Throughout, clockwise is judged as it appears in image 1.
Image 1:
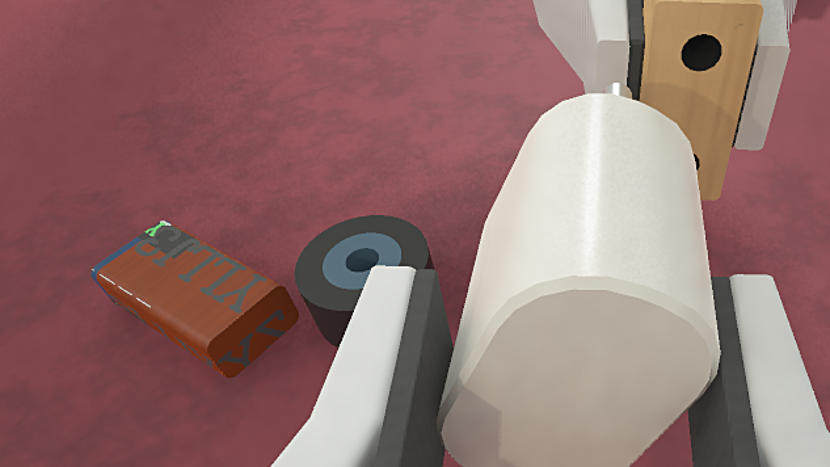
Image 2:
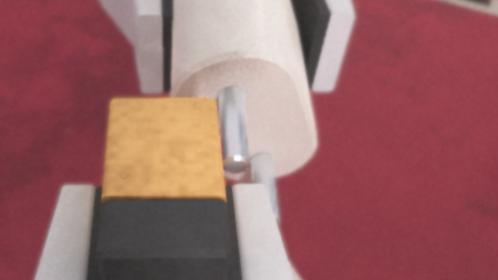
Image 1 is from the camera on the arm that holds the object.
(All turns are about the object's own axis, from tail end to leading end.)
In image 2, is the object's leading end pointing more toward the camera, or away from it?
toward

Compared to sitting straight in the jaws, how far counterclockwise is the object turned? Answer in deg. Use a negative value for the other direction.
-24
